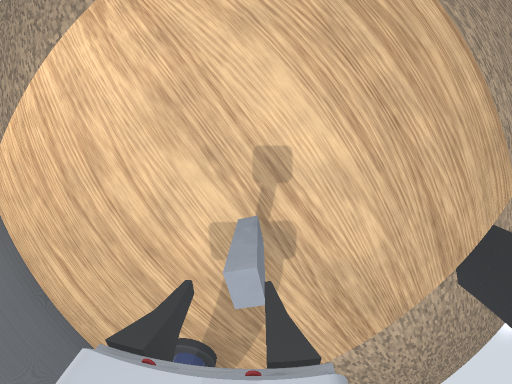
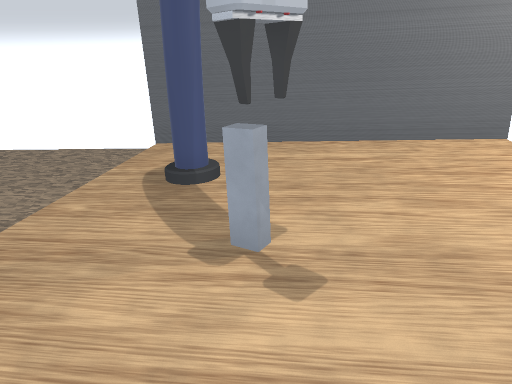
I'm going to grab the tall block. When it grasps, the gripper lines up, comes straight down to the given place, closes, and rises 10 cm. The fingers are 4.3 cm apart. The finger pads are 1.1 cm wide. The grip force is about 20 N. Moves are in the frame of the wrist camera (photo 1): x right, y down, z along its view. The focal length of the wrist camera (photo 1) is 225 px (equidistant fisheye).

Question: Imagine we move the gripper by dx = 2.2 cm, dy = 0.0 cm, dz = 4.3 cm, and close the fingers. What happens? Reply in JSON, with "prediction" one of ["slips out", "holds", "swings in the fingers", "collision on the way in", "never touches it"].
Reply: {"prediction": "collision on the way in"}

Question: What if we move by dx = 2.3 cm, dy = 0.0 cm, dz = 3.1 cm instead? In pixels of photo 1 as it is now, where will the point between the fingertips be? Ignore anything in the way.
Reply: [265, 270]

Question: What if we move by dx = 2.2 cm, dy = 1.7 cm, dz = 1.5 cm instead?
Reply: [264, 301]
